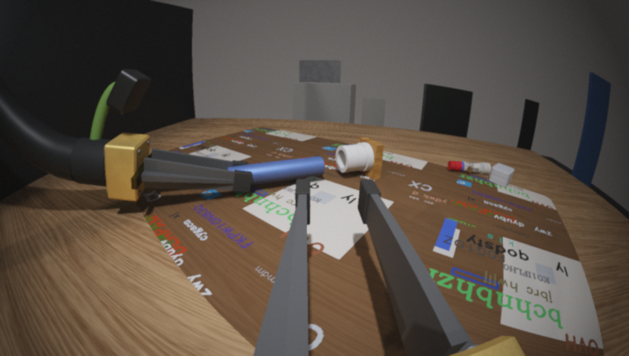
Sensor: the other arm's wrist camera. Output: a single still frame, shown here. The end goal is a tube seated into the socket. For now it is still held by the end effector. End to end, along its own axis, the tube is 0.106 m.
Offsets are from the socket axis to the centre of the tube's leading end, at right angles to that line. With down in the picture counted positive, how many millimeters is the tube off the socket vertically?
5 mm

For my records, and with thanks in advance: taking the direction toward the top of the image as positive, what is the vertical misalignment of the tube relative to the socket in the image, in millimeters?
-5 mm

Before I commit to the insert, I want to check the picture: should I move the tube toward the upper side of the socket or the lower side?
Move it toward the upper side in the picture.
